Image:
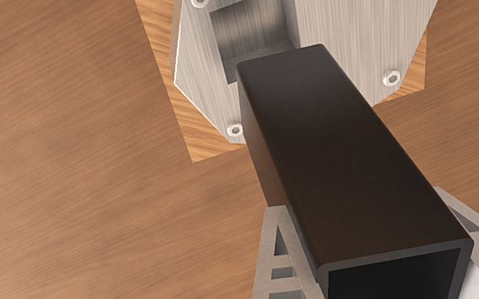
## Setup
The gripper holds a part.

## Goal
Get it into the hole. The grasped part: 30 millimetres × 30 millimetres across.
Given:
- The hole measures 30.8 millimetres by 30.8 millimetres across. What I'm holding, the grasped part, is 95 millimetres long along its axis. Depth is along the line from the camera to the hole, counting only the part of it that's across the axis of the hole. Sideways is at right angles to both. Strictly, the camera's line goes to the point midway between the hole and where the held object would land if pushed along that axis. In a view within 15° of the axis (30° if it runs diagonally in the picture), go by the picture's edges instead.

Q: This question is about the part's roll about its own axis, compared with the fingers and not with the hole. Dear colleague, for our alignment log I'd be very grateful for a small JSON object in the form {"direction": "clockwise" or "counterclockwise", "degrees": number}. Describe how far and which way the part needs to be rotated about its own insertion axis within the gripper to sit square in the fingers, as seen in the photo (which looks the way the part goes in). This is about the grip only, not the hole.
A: {"direction": "clockwise", "degrees": 7}
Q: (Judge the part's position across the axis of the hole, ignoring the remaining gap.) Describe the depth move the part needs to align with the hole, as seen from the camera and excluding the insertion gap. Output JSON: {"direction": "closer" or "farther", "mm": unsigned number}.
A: {"direction": "closer", "mm": 8}
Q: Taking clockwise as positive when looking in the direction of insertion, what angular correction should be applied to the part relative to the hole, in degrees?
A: -7°
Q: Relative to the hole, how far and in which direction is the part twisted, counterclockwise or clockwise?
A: It's twisted 7° clockwise.
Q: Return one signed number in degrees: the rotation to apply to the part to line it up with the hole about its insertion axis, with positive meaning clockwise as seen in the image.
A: -7
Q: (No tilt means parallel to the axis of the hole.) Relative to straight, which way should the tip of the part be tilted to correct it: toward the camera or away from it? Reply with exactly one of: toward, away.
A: toward
